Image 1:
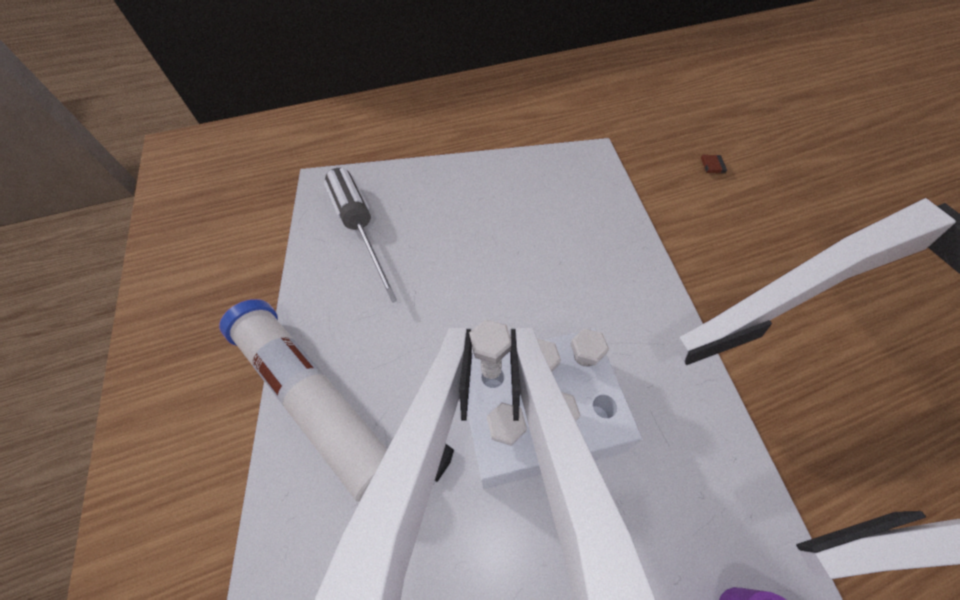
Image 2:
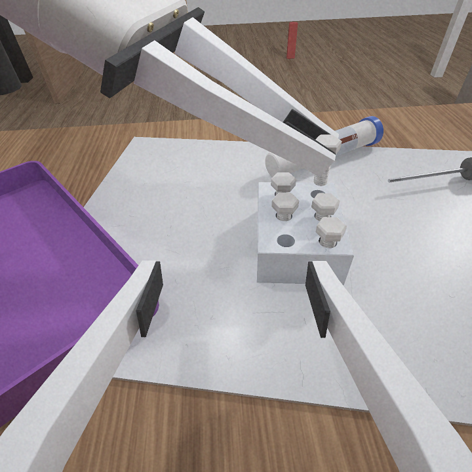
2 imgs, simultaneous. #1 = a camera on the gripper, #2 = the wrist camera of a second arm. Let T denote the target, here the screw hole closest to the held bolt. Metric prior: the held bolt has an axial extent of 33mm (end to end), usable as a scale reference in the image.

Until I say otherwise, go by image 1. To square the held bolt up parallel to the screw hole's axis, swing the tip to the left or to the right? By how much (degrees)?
0°
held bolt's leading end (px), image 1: [491, 369]
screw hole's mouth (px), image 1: [492, 376]
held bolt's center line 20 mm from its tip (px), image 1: [491, 351]
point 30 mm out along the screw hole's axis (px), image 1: [492, 350]
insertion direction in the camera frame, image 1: [0.00, 0.54, 0.84]
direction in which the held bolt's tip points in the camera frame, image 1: [0.00, 0.54, 0.84]
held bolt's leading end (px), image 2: [320, 182]
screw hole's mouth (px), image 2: [318, 194]
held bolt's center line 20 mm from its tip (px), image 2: [324, 157]
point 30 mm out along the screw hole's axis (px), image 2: [325, 159]
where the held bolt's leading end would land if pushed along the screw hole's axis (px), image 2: [317, 194]
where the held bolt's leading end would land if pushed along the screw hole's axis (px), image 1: [491, 377]
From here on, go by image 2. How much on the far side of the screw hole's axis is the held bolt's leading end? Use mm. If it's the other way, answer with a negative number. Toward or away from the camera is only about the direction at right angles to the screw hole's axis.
1
